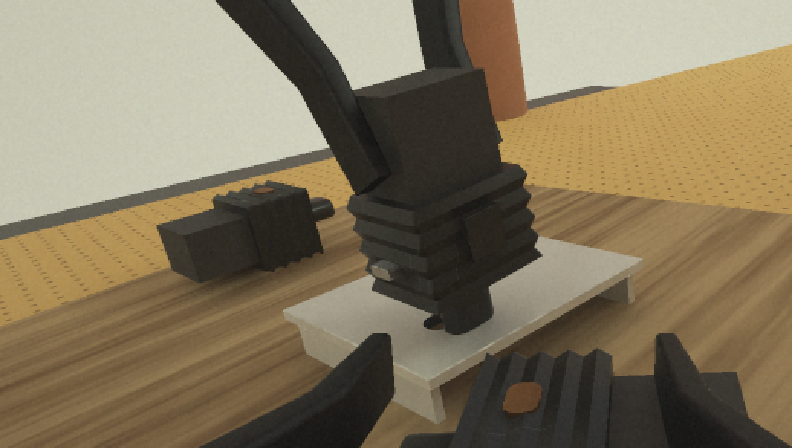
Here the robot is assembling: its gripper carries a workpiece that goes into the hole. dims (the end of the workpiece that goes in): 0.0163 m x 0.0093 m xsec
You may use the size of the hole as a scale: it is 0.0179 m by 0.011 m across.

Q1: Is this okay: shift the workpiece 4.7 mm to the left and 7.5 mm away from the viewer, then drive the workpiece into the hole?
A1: No. Tilt the workpiece's top 3 deg to the right and 3 deg away from the viewer, pivoting on its lower end. Then make that move, and slide it straight in.
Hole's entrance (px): [452, 316]
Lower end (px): [470, 321]
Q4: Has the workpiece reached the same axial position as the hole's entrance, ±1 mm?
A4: Yes
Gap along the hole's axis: 0.7 mm
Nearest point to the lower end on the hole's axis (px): [452, 313]
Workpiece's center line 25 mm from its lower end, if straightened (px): [455, 241]
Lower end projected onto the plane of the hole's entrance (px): [470, 323]
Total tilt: 4 deg
